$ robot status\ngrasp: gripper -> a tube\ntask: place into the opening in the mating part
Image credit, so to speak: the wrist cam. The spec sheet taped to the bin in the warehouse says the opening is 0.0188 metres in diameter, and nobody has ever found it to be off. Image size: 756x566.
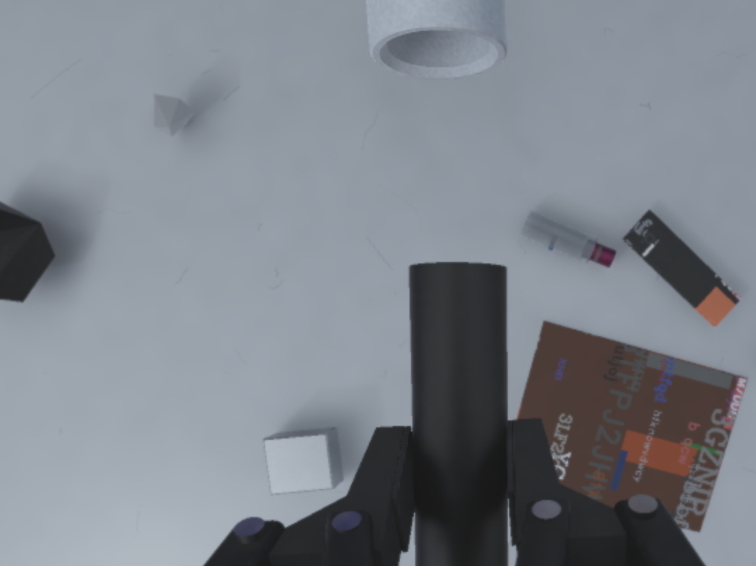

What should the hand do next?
Tilt the tube's tail end 3° right, pivoting on its tip. Shift the tube 1.2 mm left and 1.9 mm farther from the camera. Then slide it straight in.
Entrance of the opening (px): [439, 56]
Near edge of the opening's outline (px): [437, 33]
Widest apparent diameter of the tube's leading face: 98 px
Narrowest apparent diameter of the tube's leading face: 10 px
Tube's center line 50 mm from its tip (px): [461, 524]
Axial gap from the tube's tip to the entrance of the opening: 38.4 mm
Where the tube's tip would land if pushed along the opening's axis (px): [445, 51]
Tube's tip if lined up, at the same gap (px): [451, 268]
